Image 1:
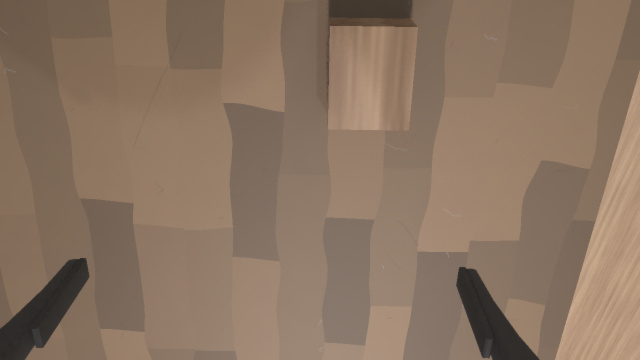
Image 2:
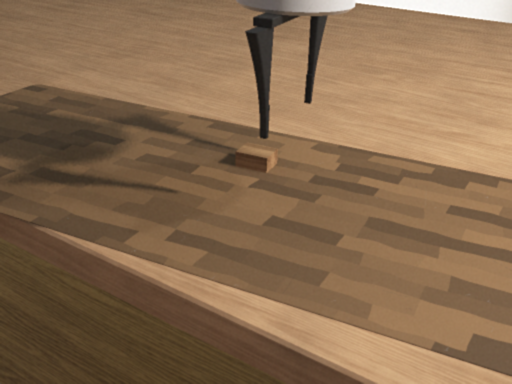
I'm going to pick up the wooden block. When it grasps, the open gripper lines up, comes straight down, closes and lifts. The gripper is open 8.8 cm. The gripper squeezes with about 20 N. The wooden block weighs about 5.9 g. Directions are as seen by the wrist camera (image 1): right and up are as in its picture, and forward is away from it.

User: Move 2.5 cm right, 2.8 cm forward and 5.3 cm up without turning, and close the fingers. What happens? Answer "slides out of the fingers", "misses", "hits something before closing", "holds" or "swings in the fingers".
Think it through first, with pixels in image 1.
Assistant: Open fingertips: (215, 68) and (519, 76)
Their height above the table: 0.8 cm
Way in: clear.
The fingers overlap it by 0.5 cm from their tips.
Width at the pads: 2.3 cm
Once gripped, the pads press on it head-on.
Weight: about 5.9 g
Center of mass: (369, 74), 0.1 cm horizontally from the middle of where it's gripped
The pads can hold that.
Answer: holds

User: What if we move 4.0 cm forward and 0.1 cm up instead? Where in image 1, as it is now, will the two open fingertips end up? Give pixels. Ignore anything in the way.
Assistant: (143, 242) and (424, 249)

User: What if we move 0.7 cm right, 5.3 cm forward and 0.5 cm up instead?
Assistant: (176, 227) and (438, 233)
